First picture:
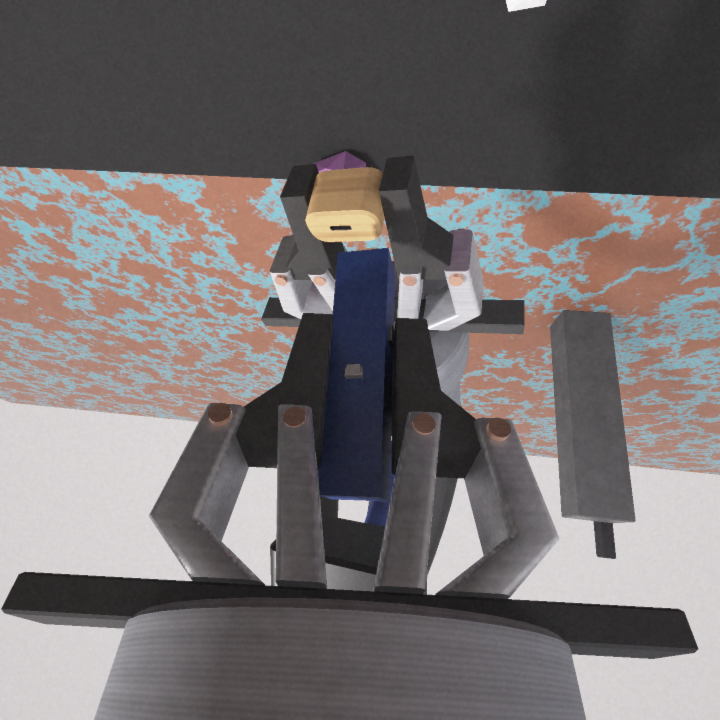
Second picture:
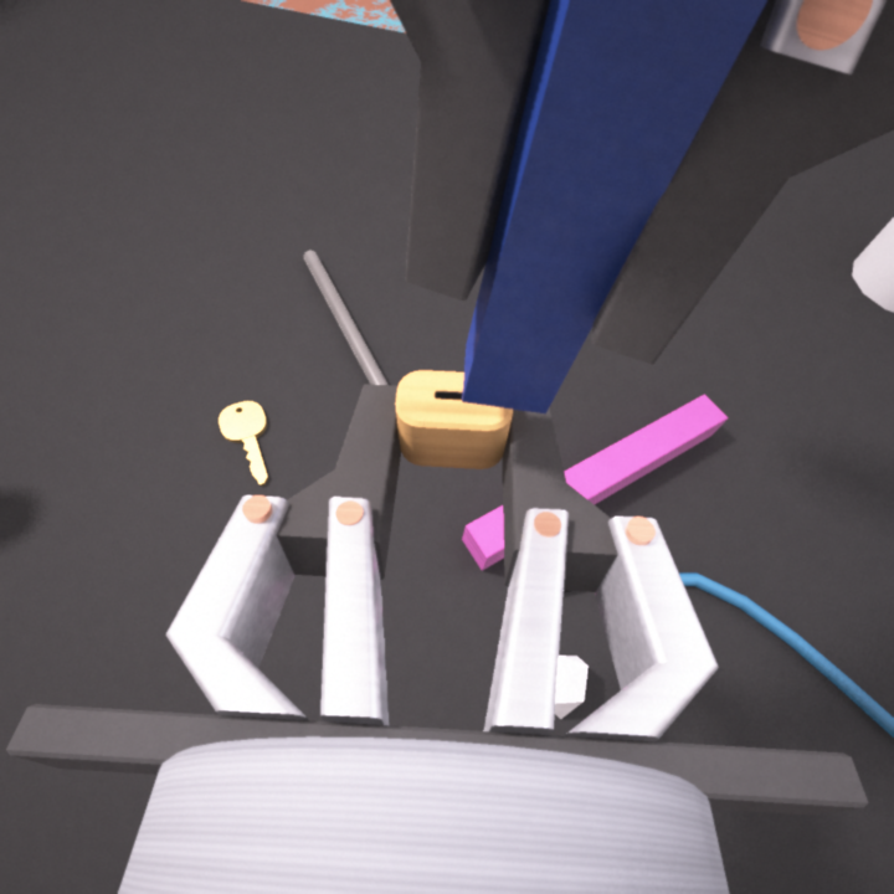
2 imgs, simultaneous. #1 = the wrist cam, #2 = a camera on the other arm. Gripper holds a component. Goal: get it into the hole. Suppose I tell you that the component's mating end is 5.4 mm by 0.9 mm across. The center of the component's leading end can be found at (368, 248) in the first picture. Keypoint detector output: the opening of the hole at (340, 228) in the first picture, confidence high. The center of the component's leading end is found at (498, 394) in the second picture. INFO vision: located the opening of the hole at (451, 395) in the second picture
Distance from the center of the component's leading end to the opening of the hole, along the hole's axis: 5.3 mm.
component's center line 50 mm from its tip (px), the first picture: (358, 420)
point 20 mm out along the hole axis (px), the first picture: (328, 287)
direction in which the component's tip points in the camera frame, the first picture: [0.05, -0.93, 0.37]
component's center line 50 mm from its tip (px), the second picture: (611, 90)
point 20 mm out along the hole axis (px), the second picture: (454, 320)
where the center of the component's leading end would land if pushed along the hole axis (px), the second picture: (495, 411)
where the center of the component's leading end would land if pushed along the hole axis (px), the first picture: (370, 233)

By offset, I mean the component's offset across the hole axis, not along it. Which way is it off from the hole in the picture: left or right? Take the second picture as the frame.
Right

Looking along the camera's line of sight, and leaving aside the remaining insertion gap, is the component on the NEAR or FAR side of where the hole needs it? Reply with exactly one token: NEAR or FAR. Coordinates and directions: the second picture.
NEAR

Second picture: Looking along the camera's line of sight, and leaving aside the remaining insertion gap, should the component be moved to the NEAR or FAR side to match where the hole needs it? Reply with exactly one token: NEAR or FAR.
FAR

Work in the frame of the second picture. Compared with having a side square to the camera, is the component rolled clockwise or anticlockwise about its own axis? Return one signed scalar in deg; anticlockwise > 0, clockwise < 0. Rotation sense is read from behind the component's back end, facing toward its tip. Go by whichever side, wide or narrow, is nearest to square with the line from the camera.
15

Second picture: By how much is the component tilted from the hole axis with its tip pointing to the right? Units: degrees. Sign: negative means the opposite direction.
-6

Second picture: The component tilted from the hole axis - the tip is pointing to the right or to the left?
left

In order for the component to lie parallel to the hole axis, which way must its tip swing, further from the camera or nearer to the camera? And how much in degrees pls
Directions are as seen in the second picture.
0°

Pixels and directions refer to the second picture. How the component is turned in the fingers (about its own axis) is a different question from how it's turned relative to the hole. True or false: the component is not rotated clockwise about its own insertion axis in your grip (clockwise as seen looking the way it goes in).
True

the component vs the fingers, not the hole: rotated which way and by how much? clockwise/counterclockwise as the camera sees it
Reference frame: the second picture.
counterclockwise, 14°
